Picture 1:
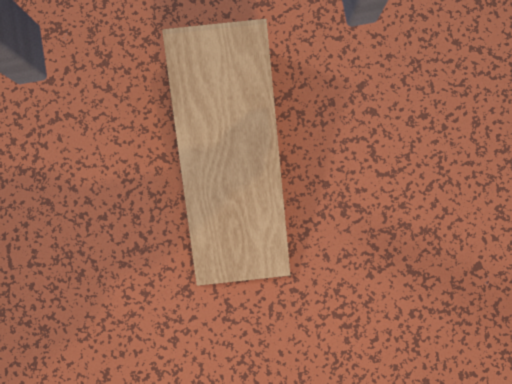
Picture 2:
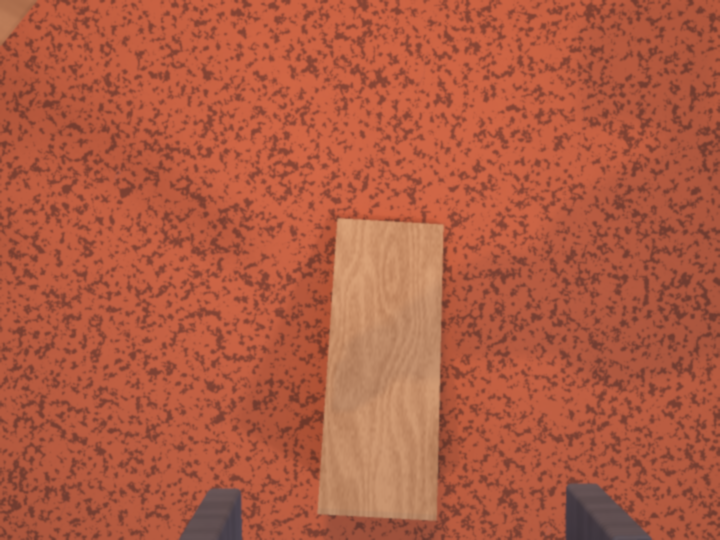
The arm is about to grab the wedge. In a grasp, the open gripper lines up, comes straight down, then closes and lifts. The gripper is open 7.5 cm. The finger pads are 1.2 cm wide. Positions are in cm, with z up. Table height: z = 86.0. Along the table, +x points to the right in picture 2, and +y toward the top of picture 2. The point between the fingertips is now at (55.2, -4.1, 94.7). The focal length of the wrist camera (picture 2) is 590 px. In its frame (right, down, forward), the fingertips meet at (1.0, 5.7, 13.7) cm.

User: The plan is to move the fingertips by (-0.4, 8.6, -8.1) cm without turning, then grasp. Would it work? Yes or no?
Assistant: No

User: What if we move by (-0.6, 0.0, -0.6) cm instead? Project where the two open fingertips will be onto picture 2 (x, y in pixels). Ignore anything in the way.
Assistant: (221, 509) and (530, 504)

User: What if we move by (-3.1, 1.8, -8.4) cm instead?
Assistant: (201, 368) and (402, 365)

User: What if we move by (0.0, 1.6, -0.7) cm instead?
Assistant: (247, 441) and (556, 437)

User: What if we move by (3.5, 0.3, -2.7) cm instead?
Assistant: (387, 463) and (656, 459)
